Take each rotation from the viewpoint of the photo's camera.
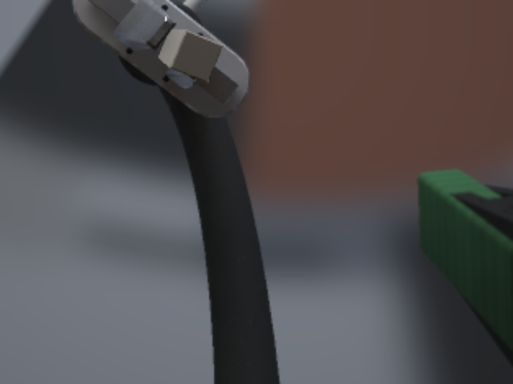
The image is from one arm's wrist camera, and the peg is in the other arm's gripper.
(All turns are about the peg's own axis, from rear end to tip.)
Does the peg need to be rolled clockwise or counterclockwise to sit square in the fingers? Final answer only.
clockwise

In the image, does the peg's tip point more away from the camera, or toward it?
toward
